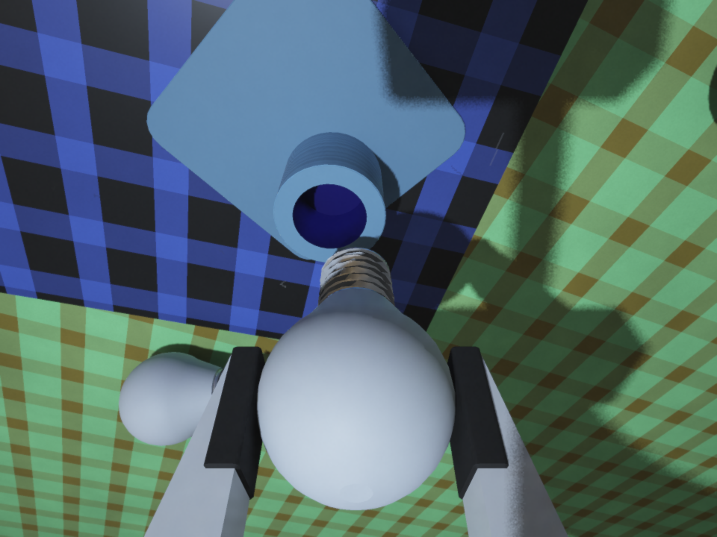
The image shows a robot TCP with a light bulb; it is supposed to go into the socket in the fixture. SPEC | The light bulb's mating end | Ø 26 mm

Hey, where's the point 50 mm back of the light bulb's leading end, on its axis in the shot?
(356, 380)
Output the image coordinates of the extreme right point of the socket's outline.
(366, 219)
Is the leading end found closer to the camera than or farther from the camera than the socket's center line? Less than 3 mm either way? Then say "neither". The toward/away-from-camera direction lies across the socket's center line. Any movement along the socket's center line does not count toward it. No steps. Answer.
Farther
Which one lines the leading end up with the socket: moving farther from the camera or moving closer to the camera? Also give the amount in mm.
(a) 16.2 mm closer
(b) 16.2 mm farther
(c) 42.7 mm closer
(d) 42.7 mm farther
a
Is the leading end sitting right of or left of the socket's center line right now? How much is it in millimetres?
Right, 10.5 mm
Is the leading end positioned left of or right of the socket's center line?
Right
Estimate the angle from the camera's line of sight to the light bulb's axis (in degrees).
34 degrees
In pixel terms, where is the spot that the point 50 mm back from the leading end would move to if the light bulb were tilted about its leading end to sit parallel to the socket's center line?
(356, 388)
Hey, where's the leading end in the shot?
(356, 275)
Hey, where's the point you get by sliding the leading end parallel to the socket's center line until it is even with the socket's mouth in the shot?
(356, 255)
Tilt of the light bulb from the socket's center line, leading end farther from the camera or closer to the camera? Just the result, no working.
Farther
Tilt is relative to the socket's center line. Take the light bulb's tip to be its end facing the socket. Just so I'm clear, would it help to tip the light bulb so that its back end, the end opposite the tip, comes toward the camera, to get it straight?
No
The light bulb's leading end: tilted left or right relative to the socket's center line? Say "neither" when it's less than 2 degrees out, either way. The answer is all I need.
neither
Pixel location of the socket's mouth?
(329, 218)
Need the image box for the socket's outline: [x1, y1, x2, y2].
[292, 184, 366, 248]
